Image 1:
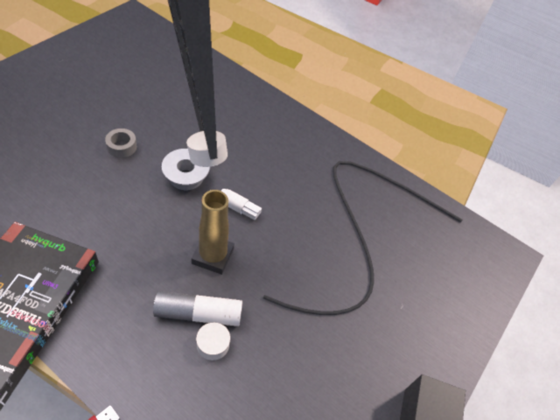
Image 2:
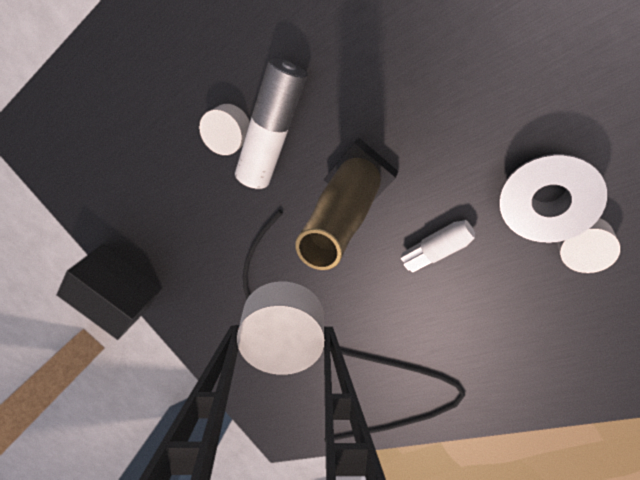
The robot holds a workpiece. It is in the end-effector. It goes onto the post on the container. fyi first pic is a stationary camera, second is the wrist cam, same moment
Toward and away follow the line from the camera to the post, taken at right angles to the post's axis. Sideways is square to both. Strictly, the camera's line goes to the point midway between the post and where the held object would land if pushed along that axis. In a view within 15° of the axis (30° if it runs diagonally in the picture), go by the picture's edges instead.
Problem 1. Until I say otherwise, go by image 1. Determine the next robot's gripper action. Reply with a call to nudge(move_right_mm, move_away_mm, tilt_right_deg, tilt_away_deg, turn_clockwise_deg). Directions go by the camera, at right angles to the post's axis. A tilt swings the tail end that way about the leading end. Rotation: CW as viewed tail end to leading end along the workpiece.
nudge(5.6, -1.6, 9, -16, 0)
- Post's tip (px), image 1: (215,199)
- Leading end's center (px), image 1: (208,156)
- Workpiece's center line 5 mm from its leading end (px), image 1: (207,150)
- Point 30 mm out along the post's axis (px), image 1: (216,174)
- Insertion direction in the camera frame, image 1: [-0.13, 0.59, 0.80]
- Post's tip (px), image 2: (318,250)
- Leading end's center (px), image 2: (283,314)
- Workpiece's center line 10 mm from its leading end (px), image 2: (281,334)
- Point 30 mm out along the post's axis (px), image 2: (293,293)
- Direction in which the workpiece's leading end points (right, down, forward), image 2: [0.00, -0.46, 0.89]
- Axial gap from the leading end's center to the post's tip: 47 mm
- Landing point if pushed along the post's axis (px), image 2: (325,241)
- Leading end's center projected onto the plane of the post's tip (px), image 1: (208,197)
